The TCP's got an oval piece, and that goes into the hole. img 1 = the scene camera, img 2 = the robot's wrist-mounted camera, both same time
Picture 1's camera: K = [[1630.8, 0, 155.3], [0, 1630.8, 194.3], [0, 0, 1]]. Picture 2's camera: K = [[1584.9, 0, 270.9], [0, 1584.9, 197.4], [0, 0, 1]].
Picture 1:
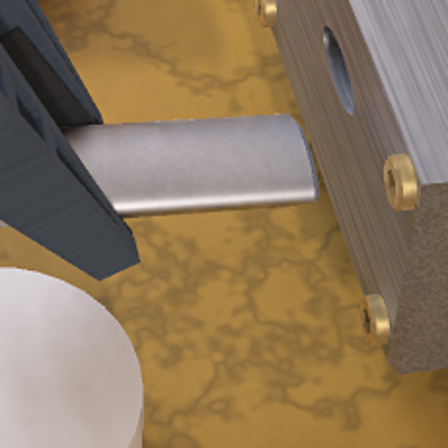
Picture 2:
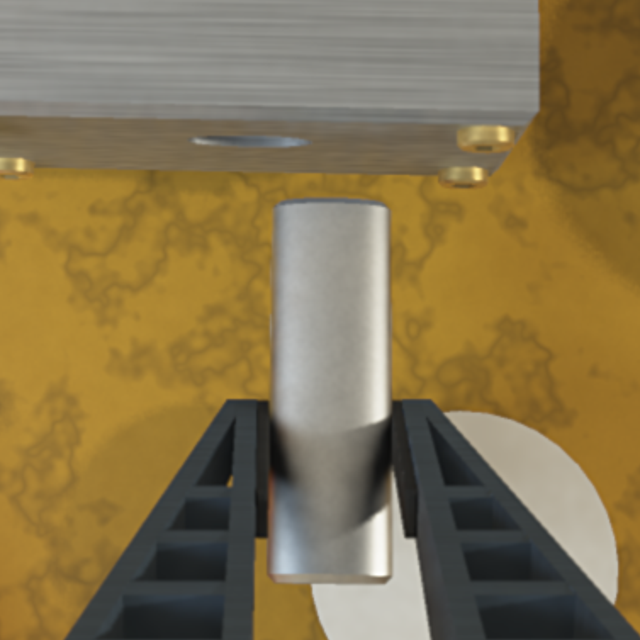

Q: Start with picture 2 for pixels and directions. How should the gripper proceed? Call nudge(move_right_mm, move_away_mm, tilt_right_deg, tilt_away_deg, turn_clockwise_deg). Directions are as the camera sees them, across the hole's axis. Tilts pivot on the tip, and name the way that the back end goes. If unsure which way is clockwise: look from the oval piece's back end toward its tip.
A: nudge(-10.6, -5.0, -1, 7, -1)
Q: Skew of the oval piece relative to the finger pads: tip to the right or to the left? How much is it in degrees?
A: 1° right
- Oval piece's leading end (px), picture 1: (305, 158)
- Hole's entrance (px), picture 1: (338, 69)
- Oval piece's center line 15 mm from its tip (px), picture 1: (196, 165)
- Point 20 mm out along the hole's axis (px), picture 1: (192, 88)
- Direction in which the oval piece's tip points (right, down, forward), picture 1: [0.97, -0.07, 0.23]
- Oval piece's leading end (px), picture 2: (331, 202)
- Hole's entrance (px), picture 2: (249, 141)
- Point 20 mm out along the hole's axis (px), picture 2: (245, 300)
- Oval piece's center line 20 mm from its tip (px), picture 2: (330, 357)
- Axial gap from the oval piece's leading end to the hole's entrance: 6.8 mm
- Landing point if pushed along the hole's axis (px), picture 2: (332, 150)
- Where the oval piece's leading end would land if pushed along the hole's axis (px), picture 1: (355, 151)
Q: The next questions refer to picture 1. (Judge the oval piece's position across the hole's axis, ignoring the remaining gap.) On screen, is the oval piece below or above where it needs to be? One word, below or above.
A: below
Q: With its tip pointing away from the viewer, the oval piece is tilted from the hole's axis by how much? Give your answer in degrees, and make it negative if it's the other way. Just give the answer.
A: 5
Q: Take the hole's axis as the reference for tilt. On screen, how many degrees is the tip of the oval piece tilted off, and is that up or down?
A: 4°, down
